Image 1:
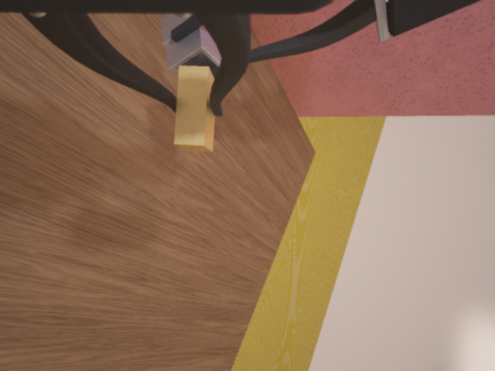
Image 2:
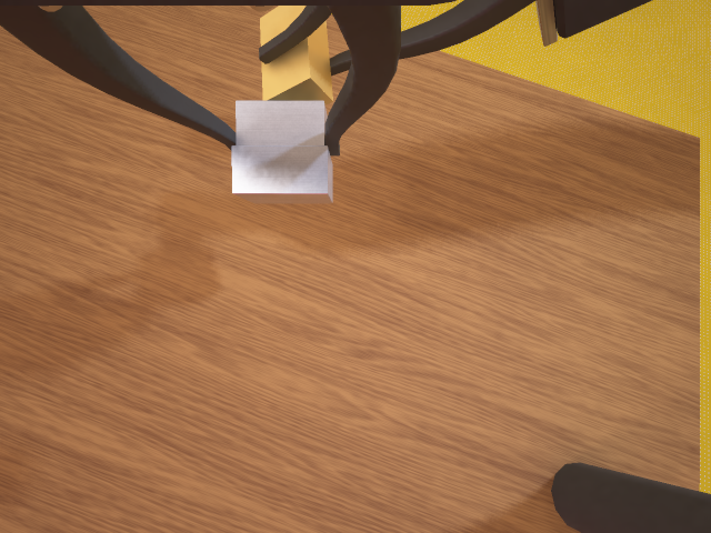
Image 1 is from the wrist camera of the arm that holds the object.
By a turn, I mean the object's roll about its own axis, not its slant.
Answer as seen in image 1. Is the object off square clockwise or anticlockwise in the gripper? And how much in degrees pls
4 degrees anticlockwise

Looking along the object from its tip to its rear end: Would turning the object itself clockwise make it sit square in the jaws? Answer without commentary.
no
